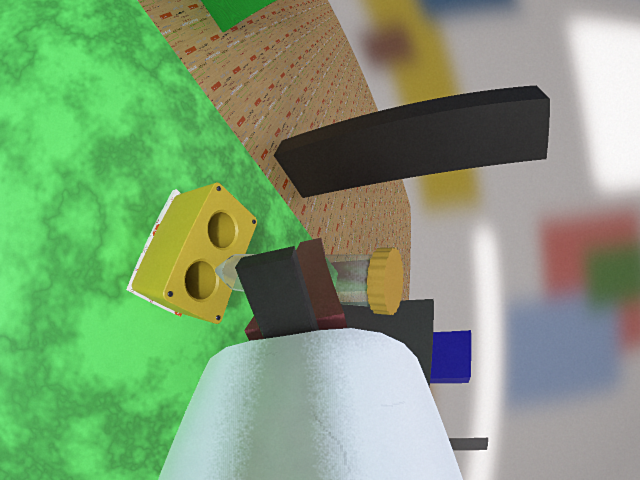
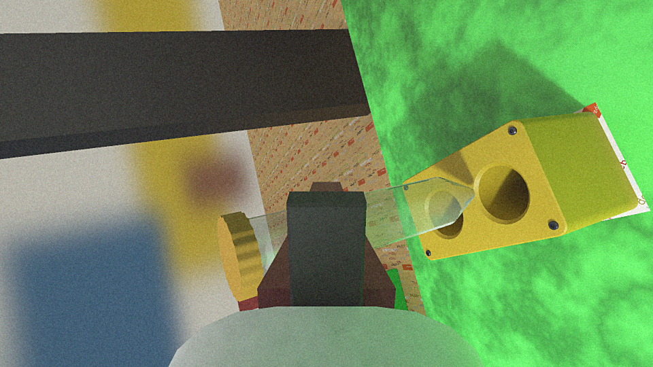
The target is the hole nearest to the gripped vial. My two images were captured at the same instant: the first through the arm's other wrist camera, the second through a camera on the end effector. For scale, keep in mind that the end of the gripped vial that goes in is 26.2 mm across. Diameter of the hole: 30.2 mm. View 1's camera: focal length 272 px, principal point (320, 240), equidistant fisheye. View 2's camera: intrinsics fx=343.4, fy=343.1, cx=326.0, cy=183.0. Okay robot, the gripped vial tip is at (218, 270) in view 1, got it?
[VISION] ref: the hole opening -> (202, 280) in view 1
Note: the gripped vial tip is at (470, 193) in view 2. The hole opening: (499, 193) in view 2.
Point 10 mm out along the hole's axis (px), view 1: (210, 281)
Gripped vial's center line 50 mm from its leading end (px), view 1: (263, 274)
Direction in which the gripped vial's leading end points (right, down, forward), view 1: [-0.84, 0.03, 0.54]
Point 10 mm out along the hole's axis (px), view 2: (486, 196)
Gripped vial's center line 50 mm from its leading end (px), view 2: (401, 211)
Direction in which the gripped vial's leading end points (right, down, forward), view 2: [0.87, -0.17, 0.47]
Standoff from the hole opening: 8 mm
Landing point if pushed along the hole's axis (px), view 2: (479, 190)
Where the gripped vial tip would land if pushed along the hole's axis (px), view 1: (212, 270)
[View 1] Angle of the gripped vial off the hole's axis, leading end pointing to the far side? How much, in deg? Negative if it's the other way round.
2.2
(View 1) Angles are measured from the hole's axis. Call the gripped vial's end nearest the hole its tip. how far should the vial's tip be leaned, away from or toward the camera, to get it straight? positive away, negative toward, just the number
-2.2°
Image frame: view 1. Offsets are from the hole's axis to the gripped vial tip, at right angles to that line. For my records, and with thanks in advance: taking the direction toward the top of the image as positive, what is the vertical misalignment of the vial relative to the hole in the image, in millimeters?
+9 mm
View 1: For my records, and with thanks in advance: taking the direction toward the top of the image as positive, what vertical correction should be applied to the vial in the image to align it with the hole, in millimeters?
-9 mm
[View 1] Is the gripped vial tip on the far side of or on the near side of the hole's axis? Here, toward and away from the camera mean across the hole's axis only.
Far side
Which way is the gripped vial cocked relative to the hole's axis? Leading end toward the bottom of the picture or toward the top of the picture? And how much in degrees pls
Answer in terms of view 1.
Up, 1.1°
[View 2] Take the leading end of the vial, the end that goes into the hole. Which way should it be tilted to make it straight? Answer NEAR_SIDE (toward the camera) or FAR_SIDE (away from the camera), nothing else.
NEAR_SIDE
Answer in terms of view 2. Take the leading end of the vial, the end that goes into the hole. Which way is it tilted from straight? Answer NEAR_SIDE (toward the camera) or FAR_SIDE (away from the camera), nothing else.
FAR_SIDE
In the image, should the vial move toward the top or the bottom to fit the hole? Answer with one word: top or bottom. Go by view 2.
bottom
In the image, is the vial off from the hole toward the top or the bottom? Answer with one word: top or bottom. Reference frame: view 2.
top
